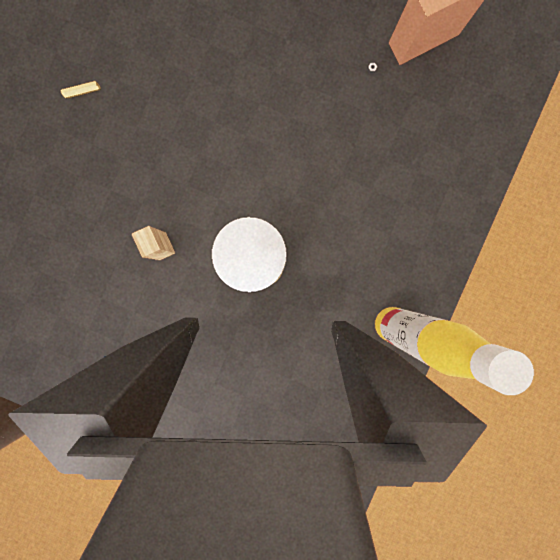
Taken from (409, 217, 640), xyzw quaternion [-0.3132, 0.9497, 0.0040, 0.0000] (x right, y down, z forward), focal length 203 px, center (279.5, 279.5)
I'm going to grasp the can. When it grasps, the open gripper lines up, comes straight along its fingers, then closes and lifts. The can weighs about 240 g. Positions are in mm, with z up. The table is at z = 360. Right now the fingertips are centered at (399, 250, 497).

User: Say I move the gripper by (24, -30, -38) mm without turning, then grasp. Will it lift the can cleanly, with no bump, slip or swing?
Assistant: Yes

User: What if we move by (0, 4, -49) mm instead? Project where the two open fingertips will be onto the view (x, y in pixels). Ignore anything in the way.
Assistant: (216, 315) and (316, 317)

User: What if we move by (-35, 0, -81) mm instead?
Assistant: (254, 326) and (339, 327)

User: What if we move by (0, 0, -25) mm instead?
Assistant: (211, 316) and (324, 318)

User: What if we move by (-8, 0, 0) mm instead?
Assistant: (208, 330) and (341, 333)
